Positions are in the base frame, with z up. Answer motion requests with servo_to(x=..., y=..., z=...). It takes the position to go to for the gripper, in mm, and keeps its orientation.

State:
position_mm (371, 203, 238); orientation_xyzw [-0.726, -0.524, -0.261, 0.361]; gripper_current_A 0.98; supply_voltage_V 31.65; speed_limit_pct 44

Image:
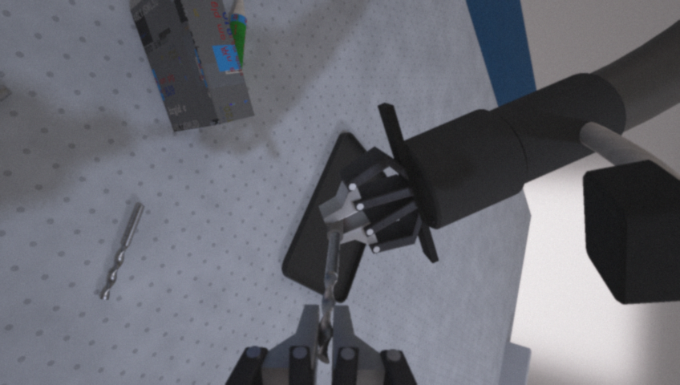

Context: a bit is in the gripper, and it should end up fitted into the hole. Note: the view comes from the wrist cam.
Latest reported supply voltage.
31.65 V
